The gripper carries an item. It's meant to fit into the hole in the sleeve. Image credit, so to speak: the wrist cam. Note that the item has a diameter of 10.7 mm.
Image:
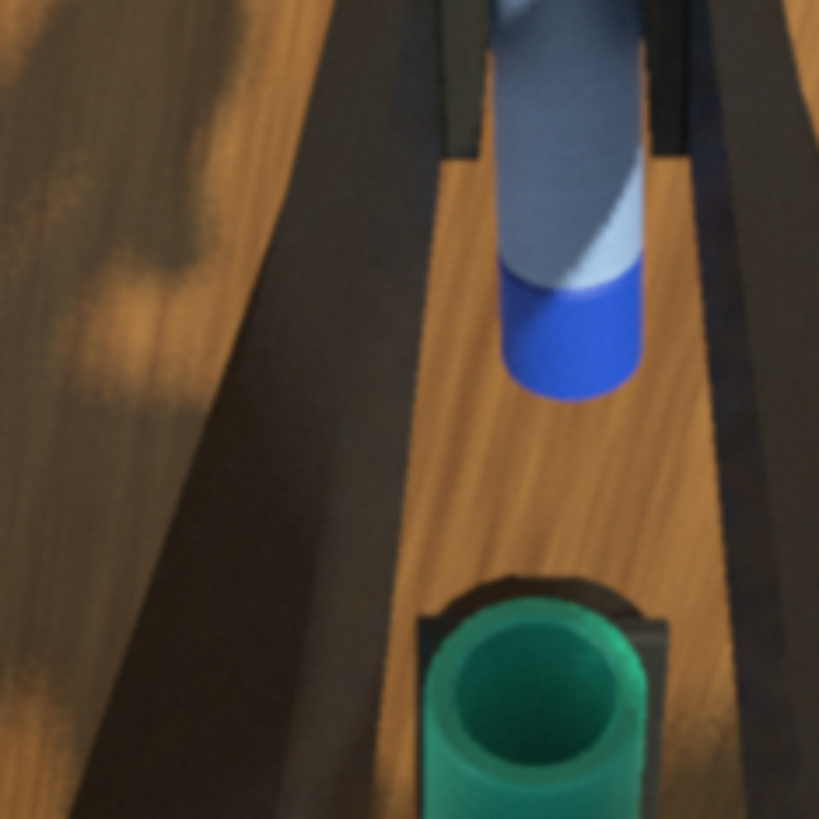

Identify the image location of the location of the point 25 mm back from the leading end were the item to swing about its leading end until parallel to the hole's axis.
(583, 82)
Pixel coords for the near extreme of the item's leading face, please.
(570, 400)
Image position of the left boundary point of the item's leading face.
(514, 358)
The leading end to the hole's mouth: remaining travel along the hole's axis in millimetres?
21.5 mm
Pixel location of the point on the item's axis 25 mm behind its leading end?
(567, 81)
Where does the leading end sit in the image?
(571, 358)
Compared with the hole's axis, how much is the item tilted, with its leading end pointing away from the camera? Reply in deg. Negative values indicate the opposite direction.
-0.4
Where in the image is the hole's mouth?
(536, 687)
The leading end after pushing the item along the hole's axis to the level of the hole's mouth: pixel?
(562, 567)
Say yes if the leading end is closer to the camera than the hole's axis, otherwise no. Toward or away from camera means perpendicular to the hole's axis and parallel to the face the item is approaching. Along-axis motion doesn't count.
No
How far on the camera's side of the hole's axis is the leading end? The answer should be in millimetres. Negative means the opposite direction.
-11.0
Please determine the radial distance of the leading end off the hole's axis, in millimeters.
11.1 mm
